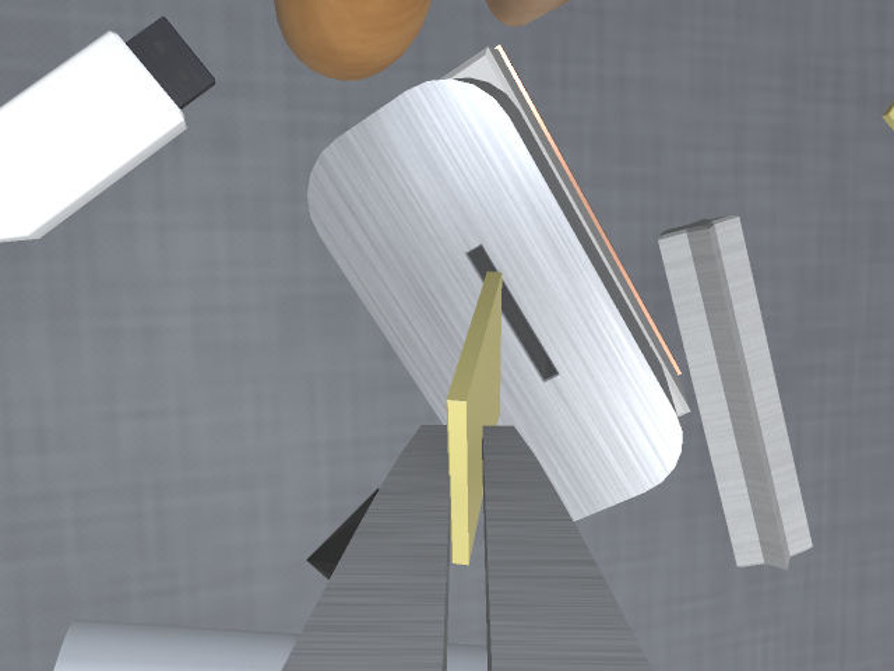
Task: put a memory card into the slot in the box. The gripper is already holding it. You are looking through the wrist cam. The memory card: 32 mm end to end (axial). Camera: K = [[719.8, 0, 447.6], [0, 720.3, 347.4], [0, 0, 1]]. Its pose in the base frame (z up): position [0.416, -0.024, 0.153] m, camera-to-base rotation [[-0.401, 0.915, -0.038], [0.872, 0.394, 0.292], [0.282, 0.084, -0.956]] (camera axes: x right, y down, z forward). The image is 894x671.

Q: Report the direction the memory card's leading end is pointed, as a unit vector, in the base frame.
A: [-0.57, 0.20, -0.80]
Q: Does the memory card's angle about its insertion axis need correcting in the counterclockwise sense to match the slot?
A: Yes.
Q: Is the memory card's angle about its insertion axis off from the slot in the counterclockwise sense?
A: No.
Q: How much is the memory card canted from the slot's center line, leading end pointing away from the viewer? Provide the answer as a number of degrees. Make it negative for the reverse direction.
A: -10
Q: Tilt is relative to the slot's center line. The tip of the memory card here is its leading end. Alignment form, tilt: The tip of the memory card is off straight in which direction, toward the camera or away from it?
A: The tip is off straight by 10° toward the camera.
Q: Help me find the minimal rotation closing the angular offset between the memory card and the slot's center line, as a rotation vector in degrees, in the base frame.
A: [2, -9, -4]
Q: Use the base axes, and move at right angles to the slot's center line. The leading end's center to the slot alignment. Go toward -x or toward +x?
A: -x
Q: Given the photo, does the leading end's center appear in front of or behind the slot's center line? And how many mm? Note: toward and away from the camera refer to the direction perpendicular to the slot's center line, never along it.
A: Behind, 2.1 mm
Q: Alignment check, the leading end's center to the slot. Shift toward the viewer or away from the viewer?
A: Toward
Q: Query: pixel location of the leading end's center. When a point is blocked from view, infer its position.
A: (494, 344)
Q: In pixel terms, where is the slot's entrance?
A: (513, 315)
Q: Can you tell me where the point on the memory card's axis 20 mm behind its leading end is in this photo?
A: (474, 425)
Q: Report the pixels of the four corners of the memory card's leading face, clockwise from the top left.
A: (487, 270), (502, 271), (500, 410), (486, 409)
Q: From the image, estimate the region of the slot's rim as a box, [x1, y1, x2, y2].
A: [467, 245, 557, 380]
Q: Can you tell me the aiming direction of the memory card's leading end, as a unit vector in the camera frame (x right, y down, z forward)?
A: [0.18, -0.51, 0.84]
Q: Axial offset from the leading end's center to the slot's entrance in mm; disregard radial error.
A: 9.2 mm
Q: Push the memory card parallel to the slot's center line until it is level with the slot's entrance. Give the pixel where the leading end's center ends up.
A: (499, 324)
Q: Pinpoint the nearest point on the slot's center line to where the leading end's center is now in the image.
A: (508, 334)
